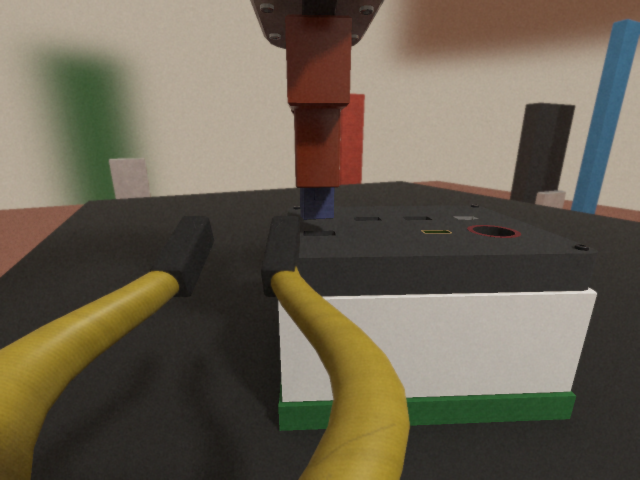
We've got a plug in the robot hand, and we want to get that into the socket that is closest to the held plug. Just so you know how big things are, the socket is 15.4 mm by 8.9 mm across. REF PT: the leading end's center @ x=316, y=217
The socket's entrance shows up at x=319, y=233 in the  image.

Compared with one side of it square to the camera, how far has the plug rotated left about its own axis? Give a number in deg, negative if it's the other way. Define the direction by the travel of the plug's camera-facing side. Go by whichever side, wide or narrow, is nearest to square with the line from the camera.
-13

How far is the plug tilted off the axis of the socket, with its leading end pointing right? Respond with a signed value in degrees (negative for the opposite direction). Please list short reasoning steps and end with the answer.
Leading end at x=316, y=217
10 mm back along its center line: x=316, y=196
If it were straight, that would be at x=316, y=196
The difference has a component of 0.0 px left
At about 2.11 px/mm, that's 0.0 / 2.11 = 0.0 mm
Its top leans asin(0.0 / 10) = 0° that way
Final answer: 0

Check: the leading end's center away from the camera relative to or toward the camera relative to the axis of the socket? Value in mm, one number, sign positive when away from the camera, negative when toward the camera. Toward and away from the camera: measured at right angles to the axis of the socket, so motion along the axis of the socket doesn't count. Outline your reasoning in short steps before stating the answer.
Leading end at x=316, y=217, socket at x=319, y=233
Gap along the axis ≈ 7.6 mm
Pushed straight in, it lands at x=317, y=232
Its miss has a component of 0.9 px away from the camera
Scale that way ≈ 0.56 px/mm
Offset = 0.9 / 0.56 = 1.6 mm
Final answer: 1.6

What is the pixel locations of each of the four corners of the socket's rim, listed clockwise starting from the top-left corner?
x=303, y=231, x=334, y=230, x=336, y=235, x=303, y=236

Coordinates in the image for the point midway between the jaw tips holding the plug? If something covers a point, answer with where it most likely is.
x=316, y=182

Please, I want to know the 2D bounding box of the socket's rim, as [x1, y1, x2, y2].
[303, 230, 336, 236]

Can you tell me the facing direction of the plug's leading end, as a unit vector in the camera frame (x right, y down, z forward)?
[0.00, 0.96, 0.29]

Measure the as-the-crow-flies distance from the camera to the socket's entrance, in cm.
15.9 cm

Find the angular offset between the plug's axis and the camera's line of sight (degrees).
77
